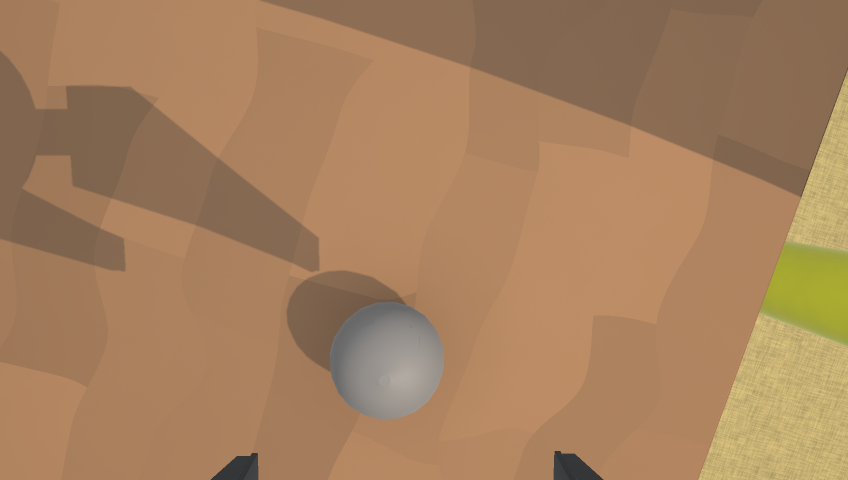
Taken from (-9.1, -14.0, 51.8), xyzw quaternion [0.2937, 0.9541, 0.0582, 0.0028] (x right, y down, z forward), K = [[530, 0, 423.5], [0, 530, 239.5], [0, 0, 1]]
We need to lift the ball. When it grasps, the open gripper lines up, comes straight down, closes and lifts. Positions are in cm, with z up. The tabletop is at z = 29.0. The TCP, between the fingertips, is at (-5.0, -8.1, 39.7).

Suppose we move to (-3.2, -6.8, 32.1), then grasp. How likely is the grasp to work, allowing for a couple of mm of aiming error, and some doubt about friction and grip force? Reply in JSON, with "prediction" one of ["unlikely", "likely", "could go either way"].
{"prediction": "could go either way"}

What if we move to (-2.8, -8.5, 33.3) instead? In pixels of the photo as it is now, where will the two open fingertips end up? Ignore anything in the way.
(252, 403) and (449, 402)

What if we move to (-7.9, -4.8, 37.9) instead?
(432, 477) and (684, 475)

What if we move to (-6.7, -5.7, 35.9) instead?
(382, 443) and (606, 442)

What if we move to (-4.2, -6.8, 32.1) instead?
(317, 406) and (500, 405)
